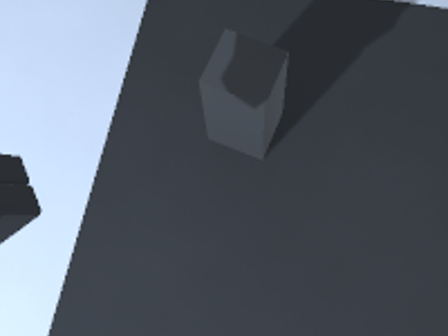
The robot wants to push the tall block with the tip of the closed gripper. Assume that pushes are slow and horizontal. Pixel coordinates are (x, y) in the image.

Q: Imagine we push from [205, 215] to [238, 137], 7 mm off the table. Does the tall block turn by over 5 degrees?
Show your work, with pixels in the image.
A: In the image, it goes mostly up.
The center of mass is at [245, 98]. Projected to the push's height, it's at [245, 120].
The push's line passes through the center of mass.
Pushing up, through the center of mass, slides it with almost no turn.
Answer: No
